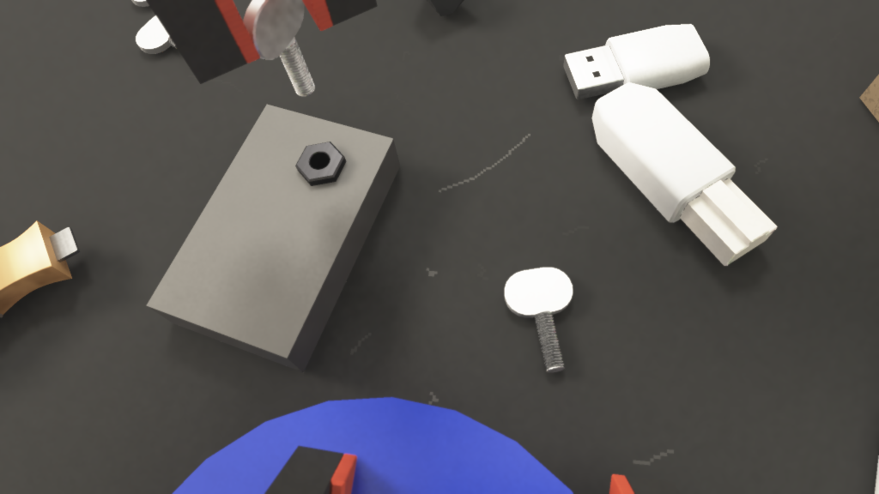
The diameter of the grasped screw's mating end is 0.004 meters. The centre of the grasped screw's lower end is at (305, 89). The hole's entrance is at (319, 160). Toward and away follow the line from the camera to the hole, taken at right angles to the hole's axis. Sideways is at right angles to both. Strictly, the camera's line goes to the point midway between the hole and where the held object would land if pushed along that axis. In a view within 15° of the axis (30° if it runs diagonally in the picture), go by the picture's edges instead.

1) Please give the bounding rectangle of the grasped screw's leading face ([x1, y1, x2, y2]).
[295, 81, 315, 97]

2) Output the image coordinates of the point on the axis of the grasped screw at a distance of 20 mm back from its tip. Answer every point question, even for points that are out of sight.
(270, 8)

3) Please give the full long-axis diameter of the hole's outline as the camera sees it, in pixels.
21 px

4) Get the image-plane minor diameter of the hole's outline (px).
17 px

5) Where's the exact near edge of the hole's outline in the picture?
(322, 168)

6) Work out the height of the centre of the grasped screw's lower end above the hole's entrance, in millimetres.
22.5 mm

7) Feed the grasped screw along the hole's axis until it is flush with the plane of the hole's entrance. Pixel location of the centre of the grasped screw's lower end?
(332, 153)

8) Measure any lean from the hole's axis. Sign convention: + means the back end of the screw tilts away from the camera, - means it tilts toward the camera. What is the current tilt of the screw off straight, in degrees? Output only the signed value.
+3

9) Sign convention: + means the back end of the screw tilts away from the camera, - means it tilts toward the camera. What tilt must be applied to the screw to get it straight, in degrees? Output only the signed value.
-3

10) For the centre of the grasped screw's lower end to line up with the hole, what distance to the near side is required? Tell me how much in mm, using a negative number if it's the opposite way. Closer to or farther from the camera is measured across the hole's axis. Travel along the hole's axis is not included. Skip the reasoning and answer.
0.3

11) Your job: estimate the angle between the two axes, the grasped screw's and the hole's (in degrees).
3°
